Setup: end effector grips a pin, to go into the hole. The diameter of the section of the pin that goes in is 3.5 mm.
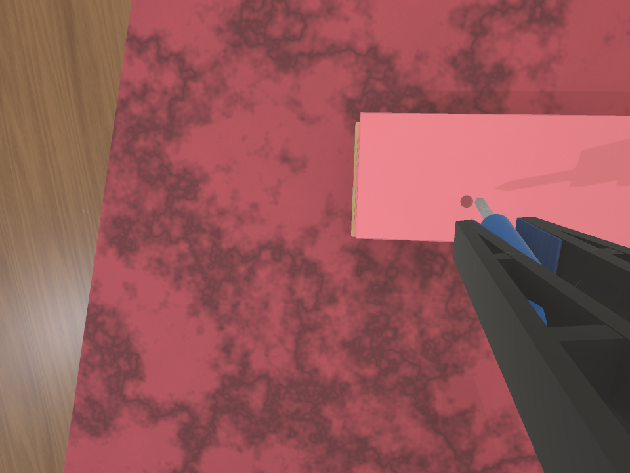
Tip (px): (477, 198)
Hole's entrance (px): (466, 201)
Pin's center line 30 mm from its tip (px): (494, 226)
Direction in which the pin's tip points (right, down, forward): [0.23, -0.39, 0.89]
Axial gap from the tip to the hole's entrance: 8 mm
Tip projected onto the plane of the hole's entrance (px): (470, 198)
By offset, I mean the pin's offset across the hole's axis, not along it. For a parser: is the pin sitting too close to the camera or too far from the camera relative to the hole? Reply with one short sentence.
It is too far from the camera.
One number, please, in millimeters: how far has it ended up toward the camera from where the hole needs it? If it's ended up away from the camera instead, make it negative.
-1 mm
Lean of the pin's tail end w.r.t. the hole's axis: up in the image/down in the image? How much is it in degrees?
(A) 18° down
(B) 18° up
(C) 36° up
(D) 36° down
A
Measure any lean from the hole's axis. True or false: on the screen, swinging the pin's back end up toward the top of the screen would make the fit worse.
False
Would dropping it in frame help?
Yes
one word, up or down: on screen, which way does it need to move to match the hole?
down
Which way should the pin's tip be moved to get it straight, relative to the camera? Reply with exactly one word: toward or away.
toward
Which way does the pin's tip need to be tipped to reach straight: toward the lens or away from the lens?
Toward the lens, by 10°.
